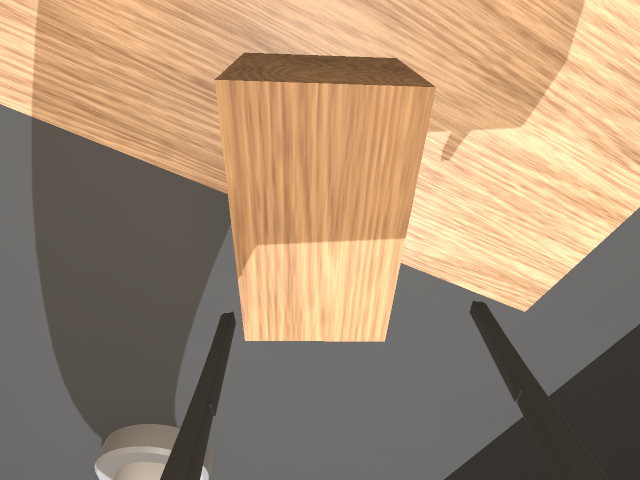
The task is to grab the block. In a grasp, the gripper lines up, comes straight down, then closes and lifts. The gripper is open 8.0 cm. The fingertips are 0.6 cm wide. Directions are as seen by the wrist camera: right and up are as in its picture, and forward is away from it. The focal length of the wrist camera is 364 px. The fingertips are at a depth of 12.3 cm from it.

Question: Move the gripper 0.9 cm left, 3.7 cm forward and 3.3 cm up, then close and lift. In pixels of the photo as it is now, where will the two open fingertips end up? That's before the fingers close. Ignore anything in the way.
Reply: (233, 223) and (414, 215)

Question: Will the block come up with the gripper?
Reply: Yes
